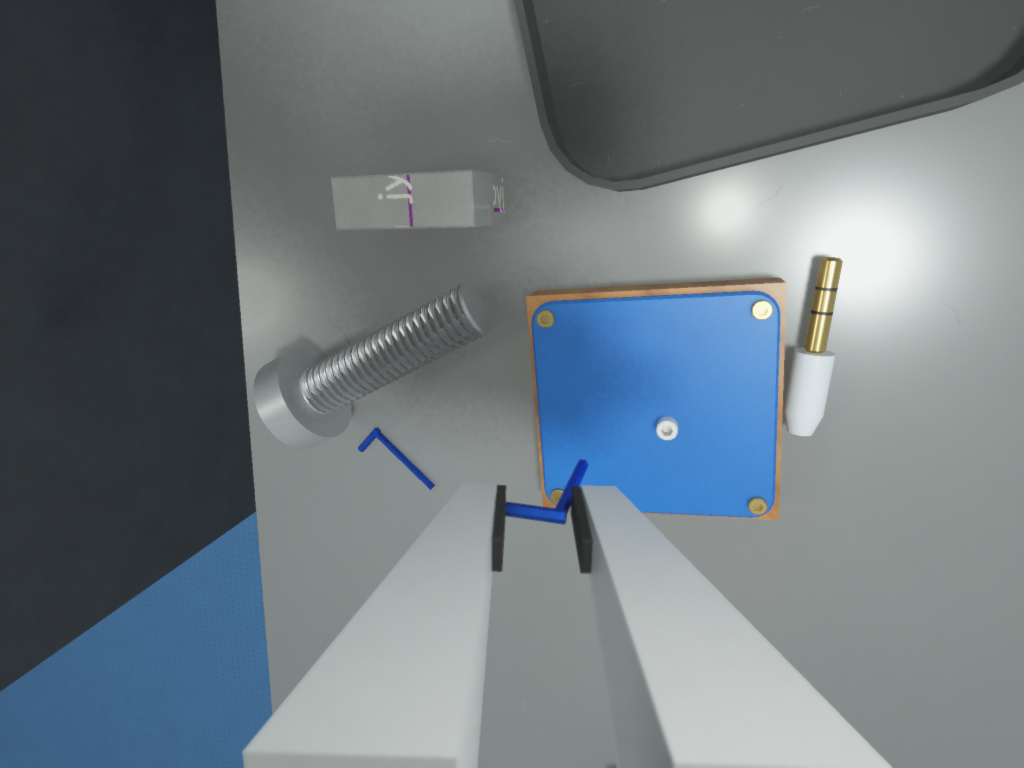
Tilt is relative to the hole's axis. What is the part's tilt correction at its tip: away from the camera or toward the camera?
The tip needs 4° toward the camera.
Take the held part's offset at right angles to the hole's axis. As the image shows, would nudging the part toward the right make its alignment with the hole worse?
No
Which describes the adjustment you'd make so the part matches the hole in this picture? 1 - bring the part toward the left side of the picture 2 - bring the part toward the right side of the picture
2
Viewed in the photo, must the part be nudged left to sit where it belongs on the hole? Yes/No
No
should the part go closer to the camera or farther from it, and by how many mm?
farther from the camera, 1.1 mm
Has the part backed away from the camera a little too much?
No
